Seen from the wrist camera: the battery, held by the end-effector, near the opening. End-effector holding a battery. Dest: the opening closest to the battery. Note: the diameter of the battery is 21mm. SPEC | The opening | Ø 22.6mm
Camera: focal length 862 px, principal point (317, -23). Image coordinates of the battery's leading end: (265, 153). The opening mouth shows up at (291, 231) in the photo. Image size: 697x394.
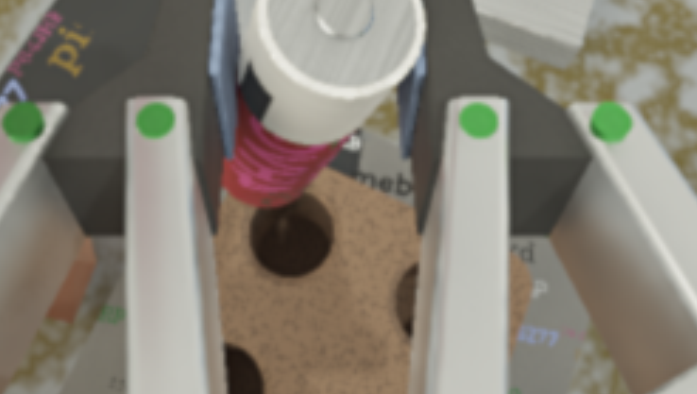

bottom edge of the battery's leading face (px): (263, 208)
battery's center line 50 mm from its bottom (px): (312, 67)
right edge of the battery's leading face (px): (317, 155)
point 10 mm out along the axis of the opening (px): (290, 225)

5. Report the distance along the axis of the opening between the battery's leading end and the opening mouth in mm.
Hard to tell when looking along the axis: about 47 to 71 mm. A side view would help.
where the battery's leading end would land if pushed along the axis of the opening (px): (278, 213)

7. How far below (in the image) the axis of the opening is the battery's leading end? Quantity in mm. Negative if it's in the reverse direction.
-4.7

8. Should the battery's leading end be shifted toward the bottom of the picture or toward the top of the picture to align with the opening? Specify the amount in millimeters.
down, 4.7 mm

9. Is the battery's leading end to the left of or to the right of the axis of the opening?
left

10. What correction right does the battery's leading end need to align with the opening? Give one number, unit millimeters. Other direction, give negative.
3.4

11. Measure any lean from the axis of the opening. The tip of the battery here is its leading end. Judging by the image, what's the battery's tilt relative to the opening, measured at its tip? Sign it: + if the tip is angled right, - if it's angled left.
-11°
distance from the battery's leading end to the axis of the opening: 5.8 mm
